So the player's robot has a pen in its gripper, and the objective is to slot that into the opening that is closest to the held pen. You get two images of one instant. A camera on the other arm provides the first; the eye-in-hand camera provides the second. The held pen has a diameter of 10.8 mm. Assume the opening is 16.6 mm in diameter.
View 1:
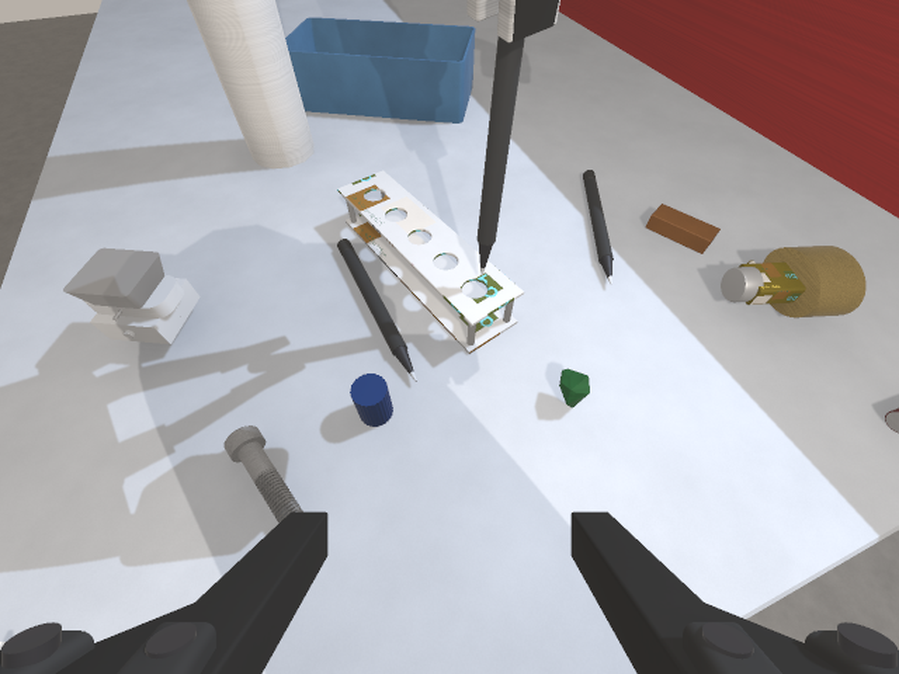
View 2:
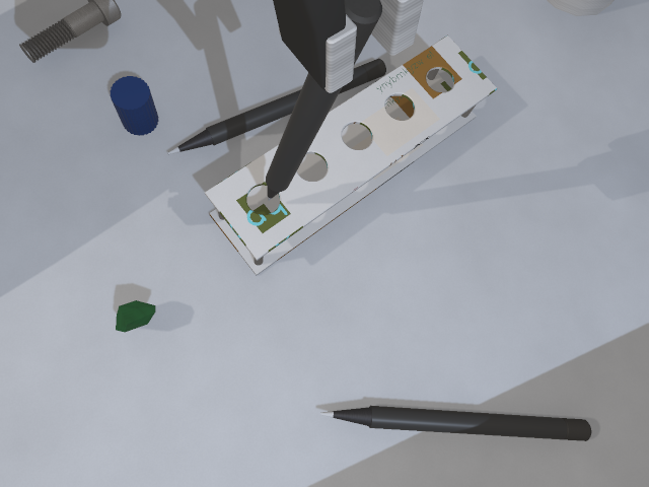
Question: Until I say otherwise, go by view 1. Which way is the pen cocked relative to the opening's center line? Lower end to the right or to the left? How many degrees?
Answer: 1.4° left

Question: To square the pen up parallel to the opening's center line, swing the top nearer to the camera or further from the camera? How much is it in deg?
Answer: 7.6° nearer

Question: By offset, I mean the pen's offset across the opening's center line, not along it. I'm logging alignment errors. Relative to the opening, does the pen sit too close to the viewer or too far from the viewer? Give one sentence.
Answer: It sits too far from the viewer.

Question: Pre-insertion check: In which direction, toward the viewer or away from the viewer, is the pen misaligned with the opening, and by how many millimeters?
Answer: Away from the viewer, 2.7 mm
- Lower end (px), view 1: (481, 274)
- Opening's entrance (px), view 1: (474, 287)
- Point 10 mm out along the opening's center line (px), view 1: (475, 276)
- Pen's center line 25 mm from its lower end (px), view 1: (486, 240)
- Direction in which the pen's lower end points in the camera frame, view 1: [-0.04, 0.68, 0.73]
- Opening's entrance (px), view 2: (263, 198)
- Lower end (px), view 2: (268, 199)
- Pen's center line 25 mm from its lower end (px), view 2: (277, 180)
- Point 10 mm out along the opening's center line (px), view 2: (263, 190)
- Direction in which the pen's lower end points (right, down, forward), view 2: [-0.25, 0.26, 0.93]
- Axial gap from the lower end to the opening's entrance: 9.4 mm
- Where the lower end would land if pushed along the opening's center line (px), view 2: (268, 206)
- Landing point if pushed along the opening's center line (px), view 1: (480, 285)

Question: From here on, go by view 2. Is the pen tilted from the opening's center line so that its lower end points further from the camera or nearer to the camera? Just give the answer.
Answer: Further
